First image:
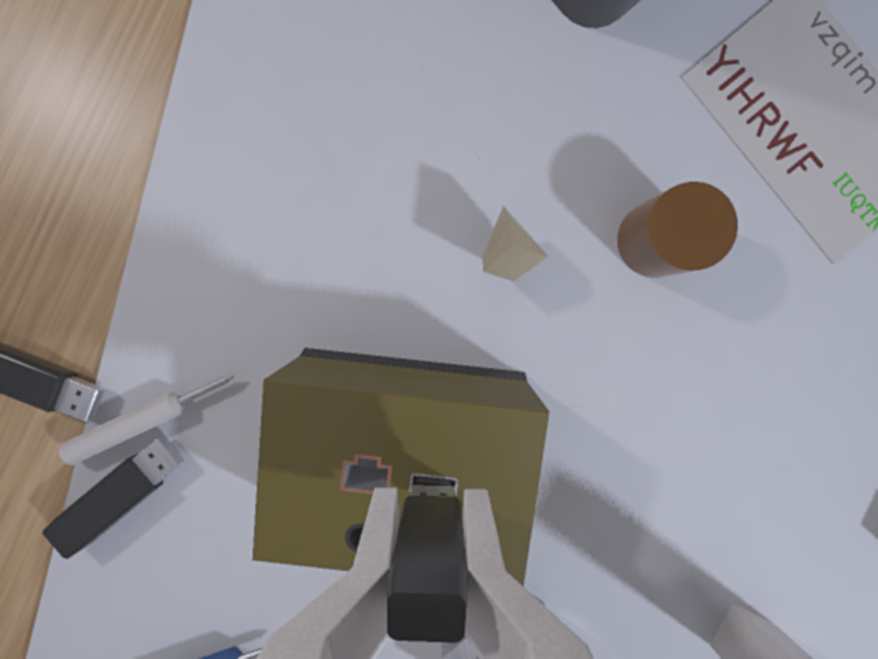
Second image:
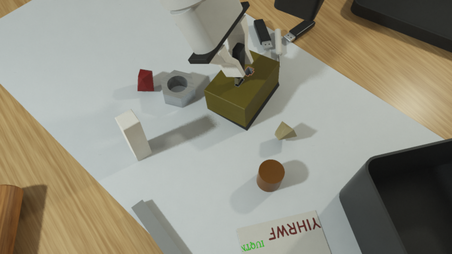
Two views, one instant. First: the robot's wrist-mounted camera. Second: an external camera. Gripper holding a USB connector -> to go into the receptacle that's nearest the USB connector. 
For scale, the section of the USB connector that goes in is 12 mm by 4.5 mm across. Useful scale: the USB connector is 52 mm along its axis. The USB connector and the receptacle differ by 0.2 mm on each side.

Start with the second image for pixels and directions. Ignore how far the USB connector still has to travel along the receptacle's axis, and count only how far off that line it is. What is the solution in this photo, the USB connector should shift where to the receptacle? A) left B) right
B
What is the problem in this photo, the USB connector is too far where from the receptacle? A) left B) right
A
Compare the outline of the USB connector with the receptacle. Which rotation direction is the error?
Counterclockwise
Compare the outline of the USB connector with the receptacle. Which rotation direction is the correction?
Clockwise
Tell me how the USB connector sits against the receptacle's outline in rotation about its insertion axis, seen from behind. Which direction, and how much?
Counterclockwise, 5.5 degrees
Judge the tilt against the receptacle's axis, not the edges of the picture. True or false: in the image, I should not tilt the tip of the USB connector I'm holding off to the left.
True
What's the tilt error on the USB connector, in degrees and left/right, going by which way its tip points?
2.6° left
